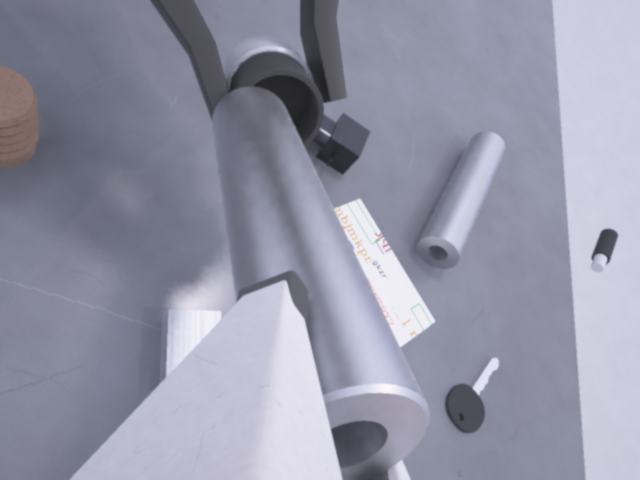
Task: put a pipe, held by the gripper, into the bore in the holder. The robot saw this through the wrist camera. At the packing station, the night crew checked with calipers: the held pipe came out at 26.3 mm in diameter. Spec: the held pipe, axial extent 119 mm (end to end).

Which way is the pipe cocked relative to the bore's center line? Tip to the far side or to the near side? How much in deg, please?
0°
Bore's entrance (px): [280, 115]
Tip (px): [251, 124]
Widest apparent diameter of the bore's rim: 80 px
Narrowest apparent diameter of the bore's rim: 75 px
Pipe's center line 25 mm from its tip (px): [261, 157]
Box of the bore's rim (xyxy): [240, 74, 318, 151]
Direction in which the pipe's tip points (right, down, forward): [-0.23, -0.59, 0.78]
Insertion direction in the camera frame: [-0.23, -0.59, 0.78]
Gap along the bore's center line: 1 mm
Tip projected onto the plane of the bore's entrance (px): [250, 123]
